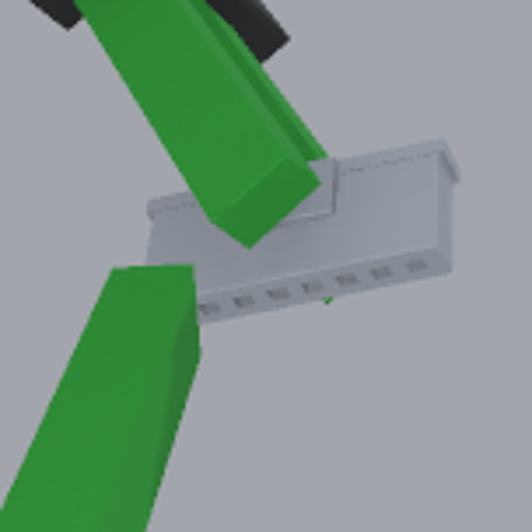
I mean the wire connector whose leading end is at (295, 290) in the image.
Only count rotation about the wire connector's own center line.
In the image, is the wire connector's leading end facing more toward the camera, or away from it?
toward

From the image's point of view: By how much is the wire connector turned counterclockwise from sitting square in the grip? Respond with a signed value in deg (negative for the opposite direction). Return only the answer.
-11

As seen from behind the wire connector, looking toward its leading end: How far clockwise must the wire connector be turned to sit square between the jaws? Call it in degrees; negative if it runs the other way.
11

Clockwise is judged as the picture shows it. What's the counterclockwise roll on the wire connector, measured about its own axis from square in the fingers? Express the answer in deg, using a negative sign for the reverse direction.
-11

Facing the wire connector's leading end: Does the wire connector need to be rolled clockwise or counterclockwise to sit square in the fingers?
counterclockwise
